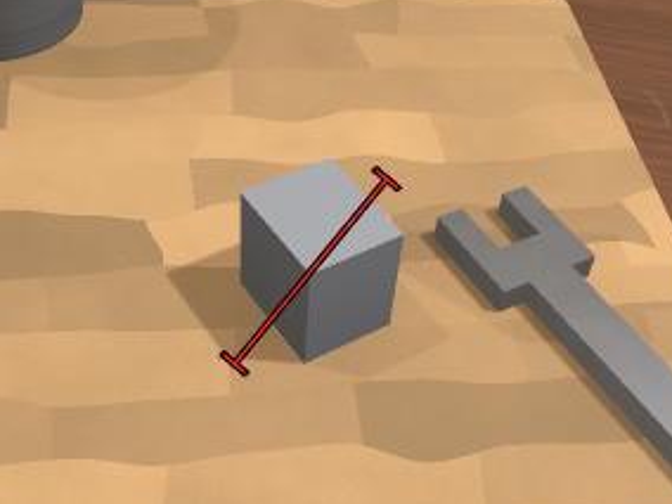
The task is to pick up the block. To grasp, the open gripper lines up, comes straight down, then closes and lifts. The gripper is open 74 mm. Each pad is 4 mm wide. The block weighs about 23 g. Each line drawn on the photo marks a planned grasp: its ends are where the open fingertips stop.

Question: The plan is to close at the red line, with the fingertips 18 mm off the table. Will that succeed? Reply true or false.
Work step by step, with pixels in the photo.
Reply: Open fingertips: (234, 363) and (386, 179)
Way in: clear.
The fingers overlap it by 14 mm from their tips.
Width at the pads: 32 mm
Once gripped, the pads press on it about 15° from head-on.
Weight: about 23 g
Center of mass: (317, 260), 2 mm horizontally from the middle of where it's gripped
The pads can hold that.
Answer: true
